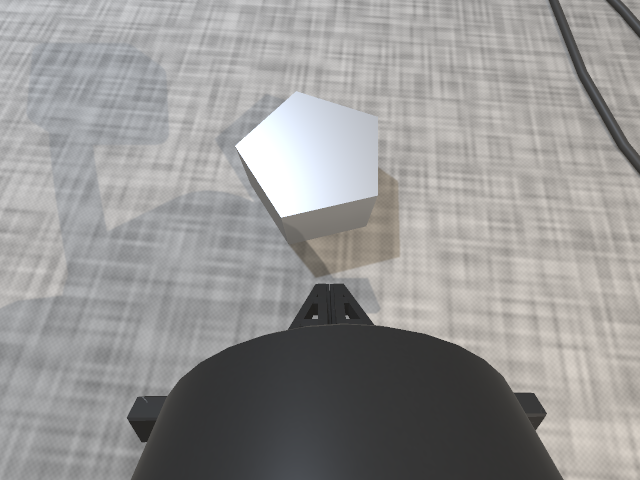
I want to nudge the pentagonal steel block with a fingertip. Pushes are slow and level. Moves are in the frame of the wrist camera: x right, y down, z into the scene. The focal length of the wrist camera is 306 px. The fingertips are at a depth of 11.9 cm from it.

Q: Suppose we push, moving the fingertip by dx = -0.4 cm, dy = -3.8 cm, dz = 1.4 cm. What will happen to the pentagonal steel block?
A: It slides along with almost no turn.
